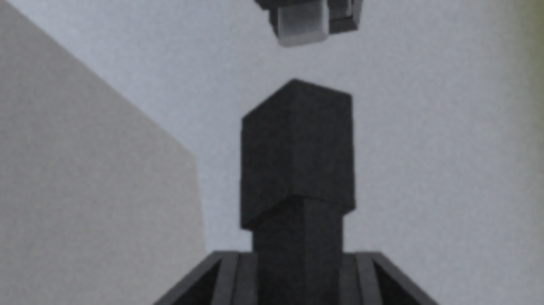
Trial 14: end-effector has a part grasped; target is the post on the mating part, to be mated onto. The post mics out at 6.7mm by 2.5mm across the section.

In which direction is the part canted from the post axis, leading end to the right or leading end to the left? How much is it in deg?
Left, 1°
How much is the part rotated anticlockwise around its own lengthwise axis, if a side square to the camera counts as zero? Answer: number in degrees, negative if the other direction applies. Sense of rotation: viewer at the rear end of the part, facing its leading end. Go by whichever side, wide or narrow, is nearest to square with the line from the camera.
-31
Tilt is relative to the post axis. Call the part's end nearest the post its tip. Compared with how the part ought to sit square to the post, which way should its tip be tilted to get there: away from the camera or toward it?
Away from the camera
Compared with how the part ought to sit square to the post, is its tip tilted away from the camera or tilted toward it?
Toward it
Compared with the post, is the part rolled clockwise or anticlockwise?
Anticlockwise
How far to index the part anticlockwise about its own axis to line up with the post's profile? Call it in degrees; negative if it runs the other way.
-41
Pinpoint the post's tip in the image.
(302, 39)
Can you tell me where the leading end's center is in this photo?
(295, 105)
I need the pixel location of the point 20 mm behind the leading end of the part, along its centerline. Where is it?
(296, 258)
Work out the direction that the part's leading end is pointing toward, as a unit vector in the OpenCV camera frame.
[0.00, -0.88, 0.48]
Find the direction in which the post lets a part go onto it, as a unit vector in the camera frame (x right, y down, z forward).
[0.01, -0.85, 0.53]
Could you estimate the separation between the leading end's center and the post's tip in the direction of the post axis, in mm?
10.5 mm
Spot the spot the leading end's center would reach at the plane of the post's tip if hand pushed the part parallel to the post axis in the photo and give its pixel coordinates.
(296, 35)
